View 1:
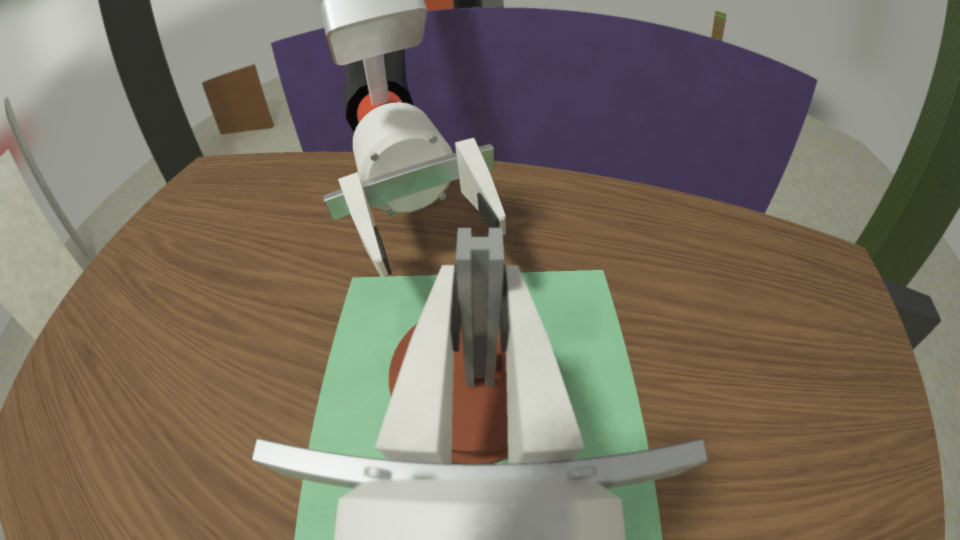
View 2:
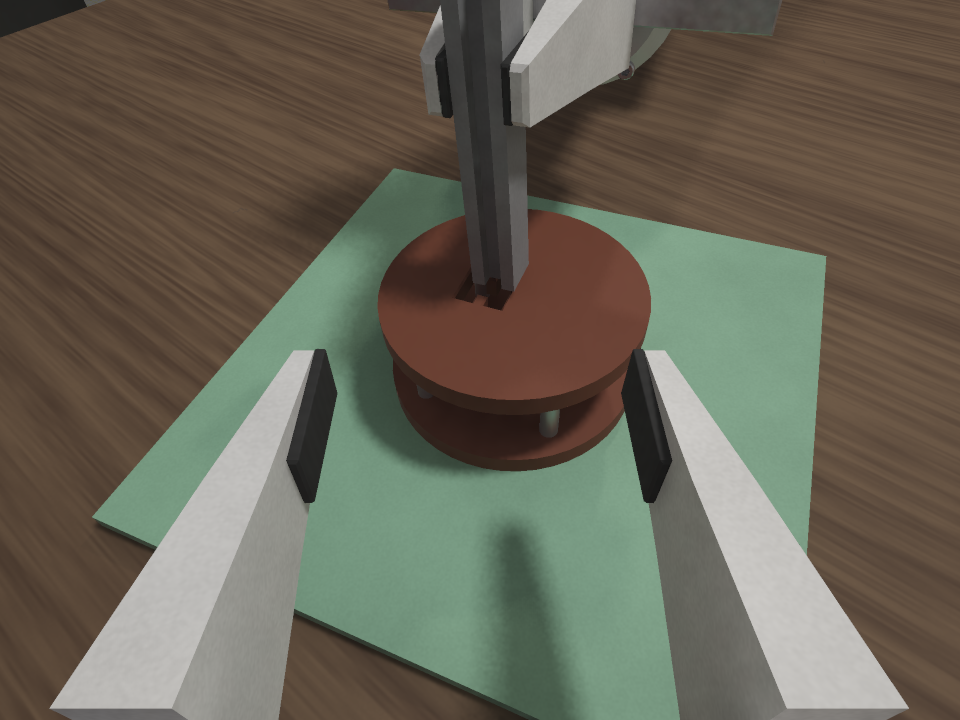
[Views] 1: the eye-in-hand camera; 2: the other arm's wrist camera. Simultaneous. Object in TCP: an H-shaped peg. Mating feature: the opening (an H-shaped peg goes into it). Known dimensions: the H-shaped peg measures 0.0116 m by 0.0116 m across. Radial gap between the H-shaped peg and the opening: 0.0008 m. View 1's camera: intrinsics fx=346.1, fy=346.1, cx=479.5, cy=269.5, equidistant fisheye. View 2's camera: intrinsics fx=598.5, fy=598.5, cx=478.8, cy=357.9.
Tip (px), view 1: [480, 373]
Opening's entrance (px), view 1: [486, 367]
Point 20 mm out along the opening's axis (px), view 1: [484, 343]
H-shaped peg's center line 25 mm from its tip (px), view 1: [480, 342]
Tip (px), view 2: [501, 273]
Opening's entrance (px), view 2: [486, 286]
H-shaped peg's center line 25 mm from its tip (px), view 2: [495, 192]
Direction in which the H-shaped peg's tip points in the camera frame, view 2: [0.08, 0.66, 0.75]
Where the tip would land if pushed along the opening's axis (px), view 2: [501, 279]
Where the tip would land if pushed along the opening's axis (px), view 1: [480, 375]
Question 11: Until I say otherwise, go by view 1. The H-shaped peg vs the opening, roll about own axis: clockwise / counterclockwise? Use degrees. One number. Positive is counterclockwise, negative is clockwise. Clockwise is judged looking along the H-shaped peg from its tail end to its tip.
0.0
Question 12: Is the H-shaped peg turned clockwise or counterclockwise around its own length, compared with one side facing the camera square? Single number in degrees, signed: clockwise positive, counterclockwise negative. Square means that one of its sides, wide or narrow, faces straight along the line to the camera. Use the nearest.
0.0
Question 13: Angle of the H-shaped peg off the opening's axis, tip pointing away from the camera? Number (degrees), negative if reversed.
0.4
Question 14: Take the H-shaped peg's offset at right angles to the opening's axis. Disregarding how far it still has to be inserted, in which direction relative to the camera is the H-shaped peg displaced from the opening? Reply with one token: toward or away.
toward
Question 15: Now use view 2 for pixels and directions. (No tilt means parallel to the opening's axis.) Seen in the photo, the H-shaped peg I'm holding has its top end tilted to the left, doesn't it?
Yes
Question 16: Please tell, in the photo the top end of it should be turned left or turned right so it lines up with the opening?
right
